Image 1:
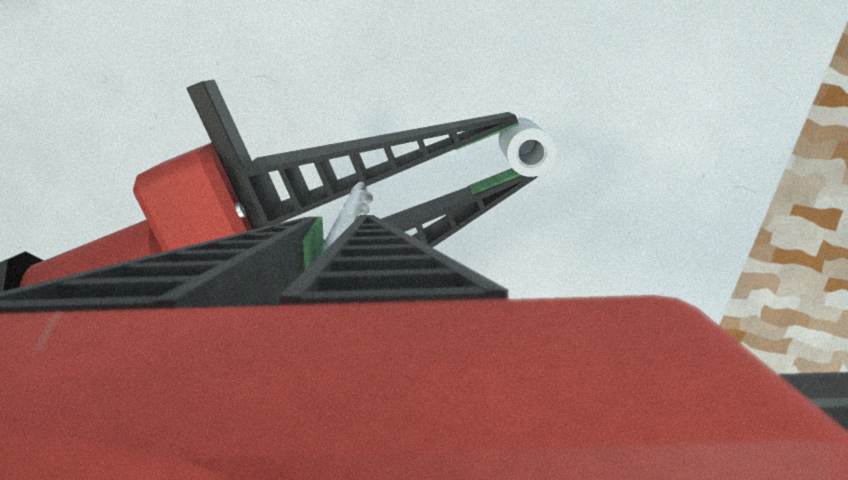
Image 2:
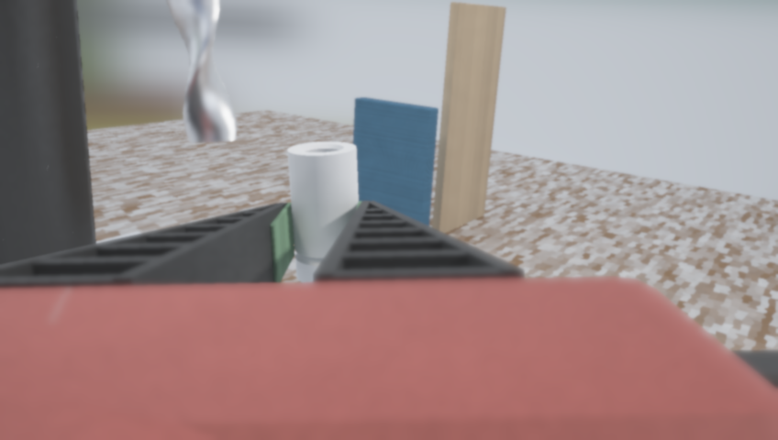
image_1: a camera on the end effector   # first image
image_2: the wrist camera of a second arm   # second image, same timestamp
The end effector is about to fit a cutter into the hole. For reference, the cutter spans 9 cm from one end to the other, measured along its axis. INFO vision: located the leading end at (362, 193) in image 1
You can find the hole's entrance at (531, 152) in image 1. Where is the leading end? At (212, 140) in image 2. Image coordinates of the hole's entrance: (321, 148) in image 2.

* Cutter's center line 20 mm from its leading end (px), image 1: (358, 204)
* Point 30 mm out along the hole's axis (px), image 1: (546, 170)
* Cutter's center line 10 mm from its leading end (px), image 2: (202, 68)
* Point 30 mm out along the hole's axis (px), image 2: (314, 8)
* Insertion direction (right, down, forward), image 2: [0.02, 0.95, 0.30]
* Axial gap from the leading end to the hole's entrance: 11.9 mm
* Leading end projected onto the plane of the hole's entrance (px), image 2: (221, 220)
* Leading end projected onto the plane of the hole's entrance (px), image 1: (366, 185)
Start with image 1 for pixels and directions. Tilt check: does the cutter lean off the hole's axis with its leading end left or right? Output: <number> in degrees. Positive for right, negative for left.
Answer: -1
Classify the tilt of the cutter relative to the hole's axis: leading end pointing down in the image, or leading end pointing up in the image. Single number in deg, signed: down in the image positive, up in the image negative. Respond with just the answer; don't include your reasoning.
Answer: 3
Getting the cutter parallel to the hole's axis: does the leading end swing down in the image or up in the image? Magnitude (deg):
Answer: 3 degrees up
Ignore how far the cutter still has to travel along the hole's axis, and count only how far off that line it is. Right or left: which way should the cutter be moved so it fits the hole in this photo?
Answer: right
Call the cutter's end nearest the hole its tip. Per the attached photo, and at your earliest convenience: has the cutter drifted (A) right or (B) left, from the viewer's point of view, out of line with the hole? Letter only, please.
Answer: B
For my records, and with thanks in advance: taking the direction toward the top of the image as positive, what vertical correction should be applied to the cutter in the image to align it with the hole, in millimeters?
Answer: +10.5 mm
